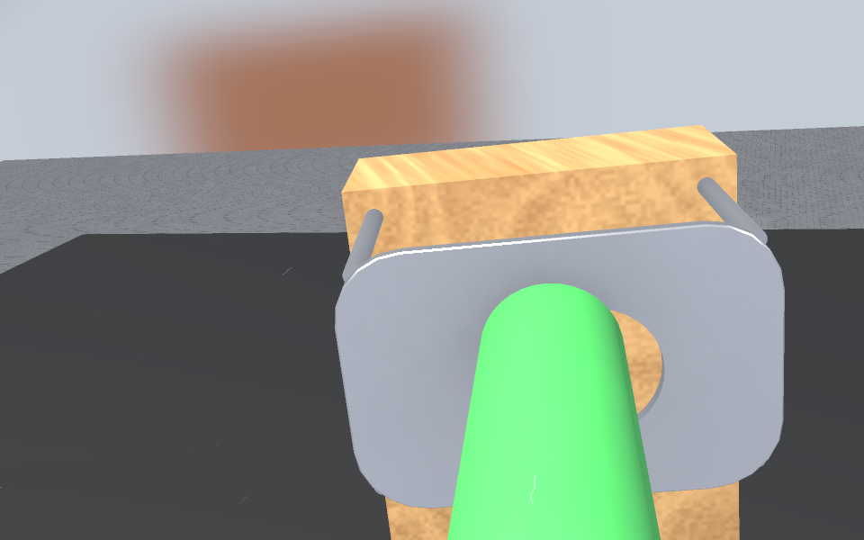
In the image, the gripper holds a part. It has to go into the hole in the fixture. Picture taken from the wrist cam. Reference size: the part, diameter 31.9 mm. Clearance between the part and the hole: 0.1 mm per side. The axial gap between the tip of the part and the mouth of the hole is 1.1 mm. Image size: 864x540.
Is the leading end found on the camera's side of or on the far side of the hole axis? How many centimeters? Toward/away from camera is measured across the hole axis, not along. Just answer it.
Camera's side, 0.94 cm
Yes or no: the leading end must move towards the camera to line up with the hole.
No
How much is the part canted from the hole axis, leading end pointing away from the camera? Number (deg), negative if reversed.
1
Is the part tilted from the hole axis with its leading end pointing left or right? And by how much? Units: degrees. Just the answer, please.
Right, 4°
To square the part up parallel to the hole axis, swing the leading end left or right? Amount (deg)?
Left, 4°
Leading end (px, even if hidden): x=551, y=347
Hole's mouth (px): x=593, y=374
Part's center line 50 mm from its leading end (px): x=552, y=459
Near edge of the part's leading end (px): x=538, y=290
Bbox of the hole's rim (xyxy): [523, 308, 664, 436]
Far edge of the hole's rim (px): x=607, y=435
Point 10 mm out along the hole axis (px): x=598, y=394
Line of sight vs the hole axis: 26°
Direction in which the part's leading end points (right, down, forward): [0.11, -0.32, 0.94]
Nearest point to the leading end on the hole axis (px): x=594, y=376
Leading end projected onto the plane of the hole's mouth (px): x=551, y=344
